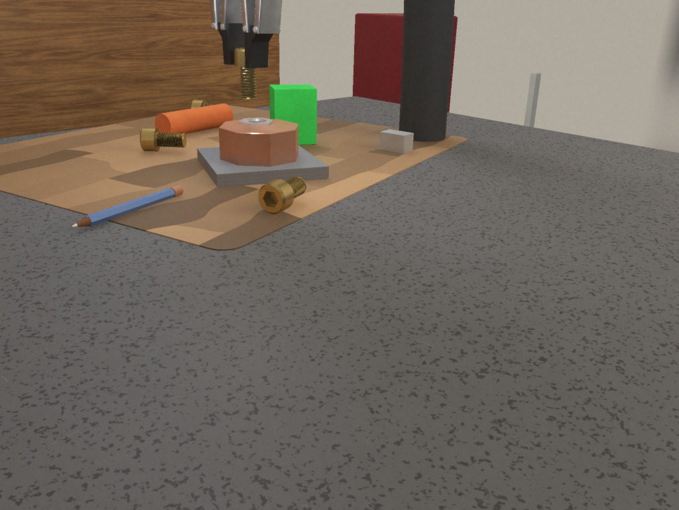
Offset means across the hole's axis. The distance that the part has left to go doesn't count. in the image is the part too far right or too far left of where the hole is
too far left
